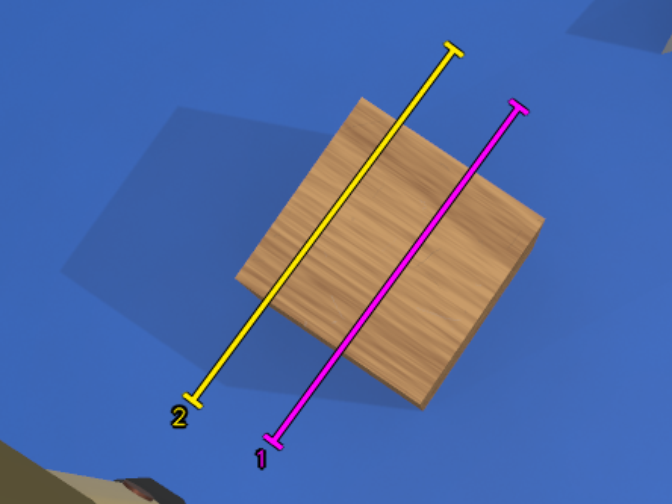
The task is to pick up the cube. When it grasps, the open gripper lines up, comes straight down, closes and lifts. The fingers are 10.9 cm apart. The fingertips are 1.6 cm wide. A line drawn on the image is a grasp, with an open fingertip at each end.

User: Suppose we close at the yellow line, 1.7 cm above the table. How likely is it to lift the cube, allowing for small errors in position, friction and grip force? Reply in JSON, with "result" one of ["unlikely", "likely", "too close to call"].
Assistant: {"result": "likely"}
